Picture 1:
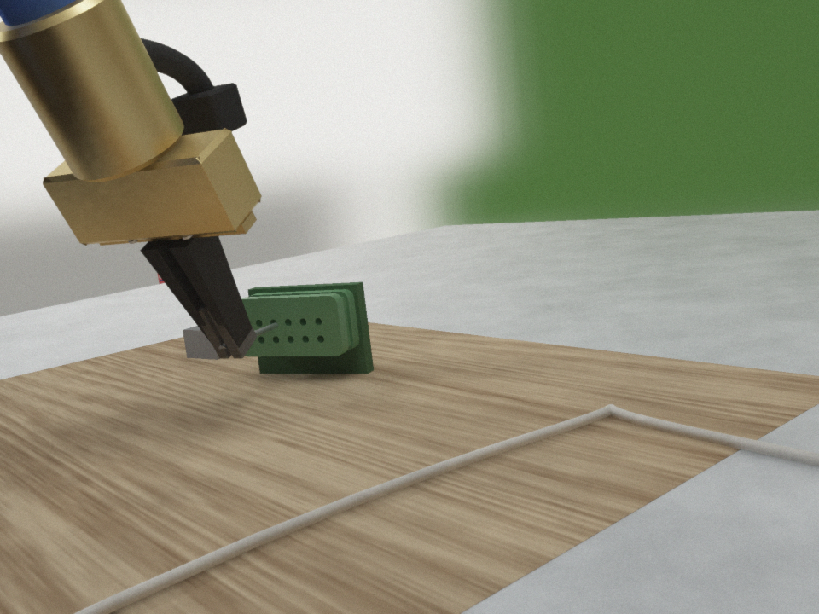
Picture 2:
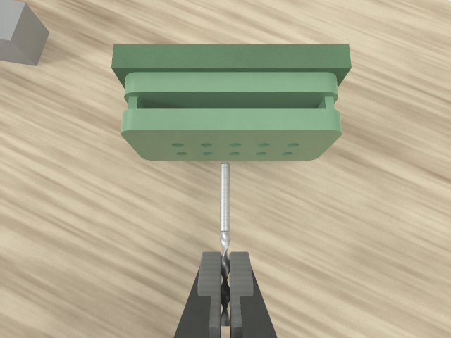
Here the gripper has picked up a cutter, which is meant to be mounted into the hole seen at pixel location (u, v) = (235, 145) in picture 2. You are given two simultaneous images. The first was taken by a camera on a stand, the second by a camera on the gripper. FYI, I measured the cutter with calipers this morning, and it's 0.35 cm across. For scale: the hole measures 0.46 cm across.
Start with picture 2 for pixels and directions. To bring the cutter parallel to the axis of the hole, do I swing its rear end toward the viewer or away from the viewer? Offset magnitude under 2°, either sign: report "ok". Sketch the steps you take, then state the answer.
Leading end at x=225, y=164
50 mm back along its center line: x=224, y=312
If it were straight, that would be at x=224, y=312
The difference has a component of 0.0 px toward the viewer
At about 0.59 px/mm, that's 0.0 / 0.59 = 0.0 mm
Its rear end leans asin(0.0 / 50) = 0° that way
=> ok

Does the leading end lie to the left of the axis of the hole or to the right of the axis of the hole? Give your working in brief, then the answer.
Leading end at x=225, y=164, hole at x=235, y=145
Gap along the axis ≈ 7.2 mm
Pushed straight in, it lands at x=225, y=145
Its miss has a component of 10.5 px to the left
Scale that way ≈ 2.71 px/mm
Offset = 10.5 / 2.71 = 3.9 mm
=> left
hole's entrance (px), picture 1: x=288, y=322
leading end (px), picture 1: x=276, y=325
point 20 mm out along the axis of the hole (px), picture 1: x=269, y=329
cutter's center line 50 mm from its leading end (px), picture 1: x=225, y=345
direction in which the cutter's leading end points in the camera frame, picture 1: [0.41, -0.20, 0.89]
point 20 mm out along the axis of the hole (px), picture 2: x=235, y=198
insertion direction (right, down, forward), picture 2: [0.00, -0.97, 0.25]
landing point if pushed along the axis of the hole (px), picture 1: x=282, y=322
